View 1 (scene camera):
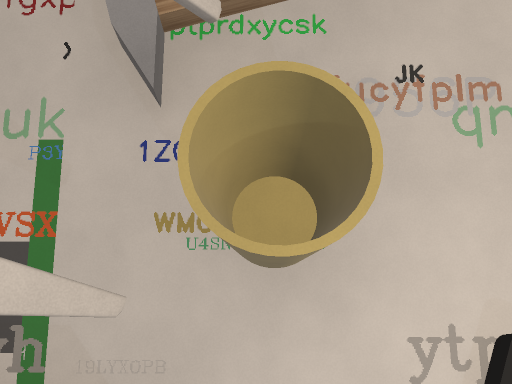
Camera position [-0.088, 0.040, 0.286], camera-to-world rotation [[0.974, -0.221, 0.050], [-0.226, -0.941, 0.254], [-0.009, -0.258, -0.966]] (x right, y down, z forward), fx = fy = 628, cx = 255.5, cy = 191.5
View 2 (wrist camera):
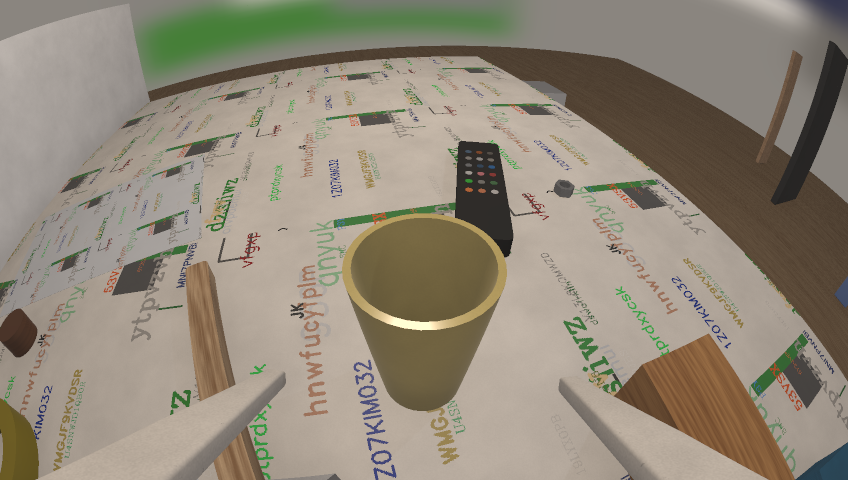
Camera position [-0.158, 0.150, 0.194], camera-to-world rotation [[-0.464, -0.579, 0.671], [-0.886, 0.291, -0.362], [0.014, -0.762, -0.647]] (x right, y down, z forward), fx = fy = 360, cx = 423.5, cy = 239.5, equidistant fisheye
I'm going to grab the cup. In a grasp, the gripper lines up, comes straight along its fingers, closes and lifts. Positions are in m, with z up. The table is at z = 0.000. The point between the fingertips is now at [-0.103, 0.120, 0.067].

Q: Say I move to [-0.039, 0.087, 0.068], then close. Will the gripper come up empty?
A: No

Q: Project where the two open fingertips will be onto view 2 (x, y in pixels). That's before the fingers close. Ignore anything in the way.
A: [318, 254] and [527, 258]

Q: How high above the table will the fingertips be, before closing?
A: 0.068 m
